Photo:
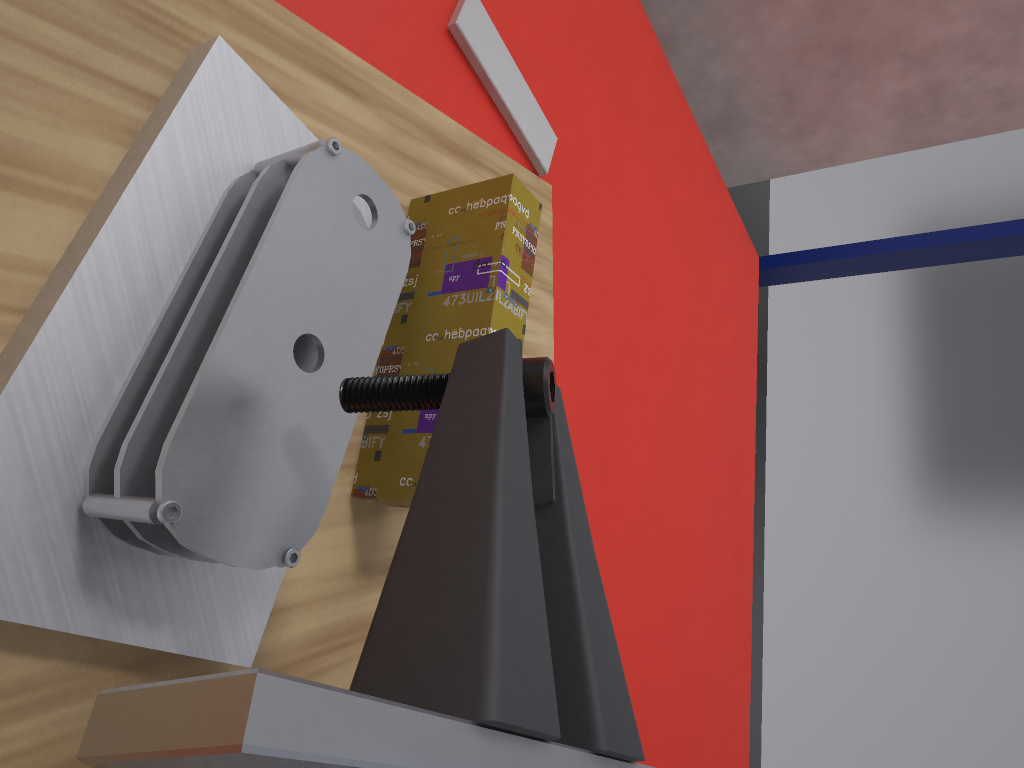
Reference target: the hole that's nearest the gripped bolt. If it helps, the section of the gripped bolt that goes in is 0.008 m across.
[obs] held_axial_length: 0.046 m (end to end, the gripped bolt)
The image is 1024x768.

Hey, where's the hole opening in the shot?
(309, 353)

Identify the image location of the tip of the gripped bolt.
(346, 395)

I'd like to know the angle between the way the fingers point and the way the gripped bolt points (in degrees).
85 deg

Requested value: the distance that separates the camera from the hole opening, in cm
16.6 cm

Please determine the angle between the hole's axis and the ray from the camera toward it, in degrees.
41 deg

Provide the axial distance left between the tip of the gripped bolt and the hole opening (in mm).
17.6 mm

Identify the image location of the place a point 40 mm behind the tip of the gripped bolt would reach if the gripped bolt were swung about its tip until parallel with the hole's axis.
(499, 387)

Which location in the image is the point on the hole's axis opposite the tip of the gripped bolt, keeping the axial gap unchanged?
(362, 347)

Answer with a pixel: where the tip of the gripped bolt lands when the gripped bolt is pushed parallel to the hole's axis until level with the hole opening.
(293, 398)

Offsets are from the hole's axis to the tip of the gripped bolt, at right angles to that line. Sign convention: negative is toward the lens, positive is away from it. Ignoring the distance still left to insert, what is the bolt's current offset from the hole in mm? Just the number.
-6.0

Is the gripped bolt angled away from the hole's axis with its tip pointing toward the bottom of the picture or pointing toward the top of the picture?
up

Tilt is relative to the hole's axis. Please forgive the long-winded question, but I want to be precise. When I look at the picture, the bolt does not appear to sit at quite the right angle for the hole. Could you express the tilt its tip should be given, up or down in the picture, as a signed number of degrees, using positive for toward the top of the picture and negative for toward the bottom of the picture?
-2°

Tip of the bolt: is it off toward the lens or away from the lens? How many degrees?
Toward the lens, 19°

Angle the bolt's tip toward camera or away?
away
